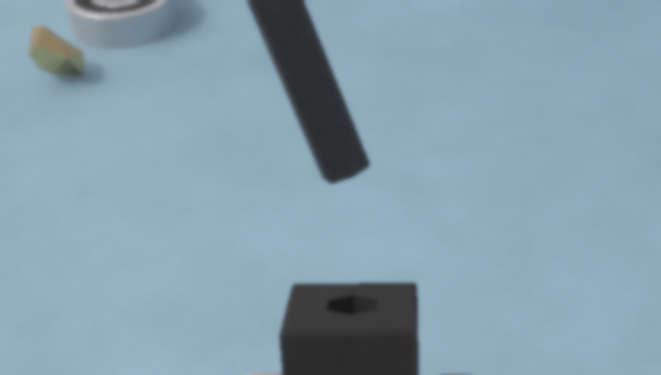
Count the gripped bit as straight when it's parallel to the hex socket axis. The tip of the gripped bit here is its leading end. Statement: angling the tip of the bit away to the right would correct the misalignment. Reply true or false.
false
